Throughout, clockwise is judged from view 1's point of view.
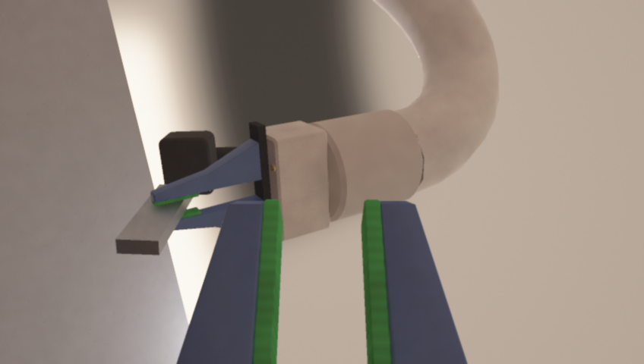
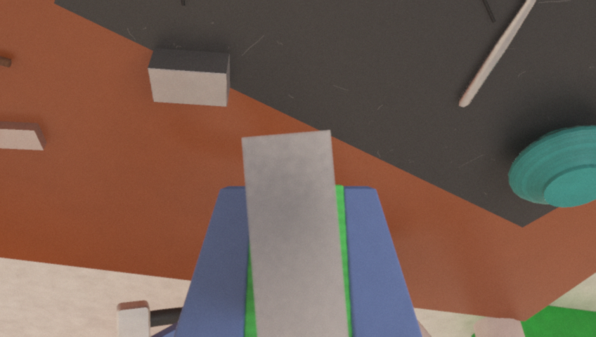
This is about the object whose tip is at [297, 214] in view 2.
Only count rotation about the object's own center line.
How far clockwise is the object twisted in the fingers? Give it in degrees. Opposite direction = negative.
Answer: 4.8
